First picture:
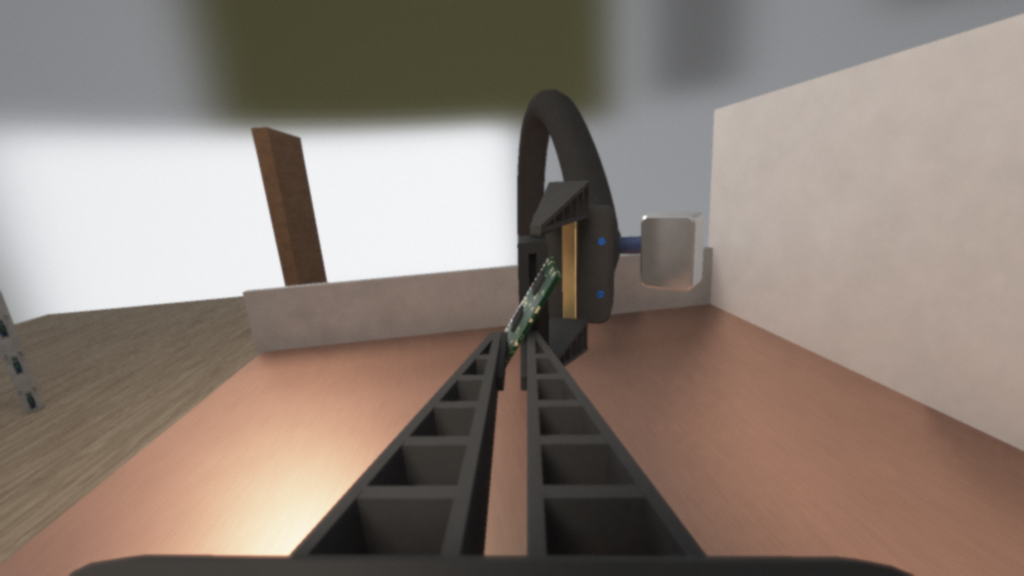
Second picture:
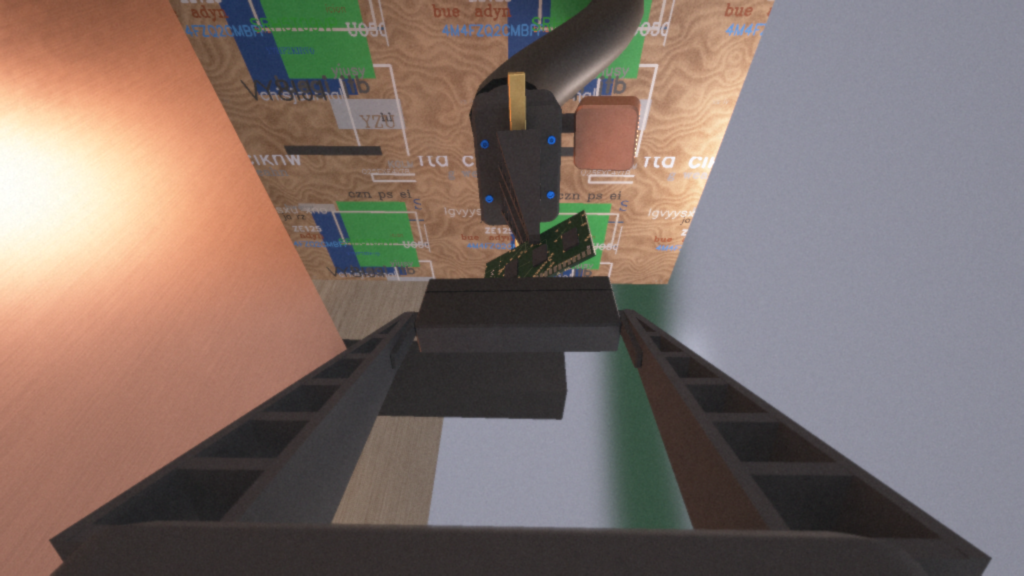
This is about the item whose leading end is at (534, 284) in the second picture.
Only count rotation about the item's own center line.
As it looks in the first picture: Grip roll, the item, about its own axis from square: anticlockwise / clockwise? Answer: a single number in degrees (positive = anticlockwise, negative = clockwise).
-31.2
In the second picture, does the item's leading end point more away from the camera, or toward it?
toward
